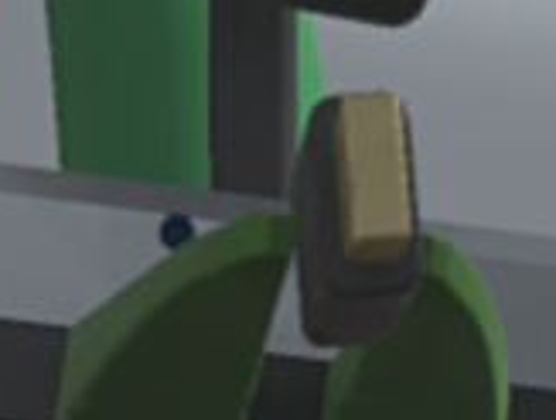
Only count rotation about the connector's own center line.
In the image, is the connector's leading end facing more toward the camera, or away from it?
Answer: toward
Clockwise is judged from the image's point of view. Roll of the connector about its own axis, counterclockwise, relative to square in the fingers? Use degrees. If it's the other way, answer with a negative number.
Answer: 12
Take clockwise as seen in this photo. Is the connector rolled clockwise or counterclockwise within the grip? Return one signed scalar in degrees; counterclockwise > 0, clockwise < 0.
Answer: 12
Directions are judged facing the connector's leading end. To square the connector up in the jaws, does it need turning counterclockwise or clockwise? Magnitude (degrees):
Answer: clockwise, 12 degrees
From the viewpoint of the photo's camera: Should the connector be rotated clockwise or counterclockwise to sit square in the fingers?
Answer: clockwise
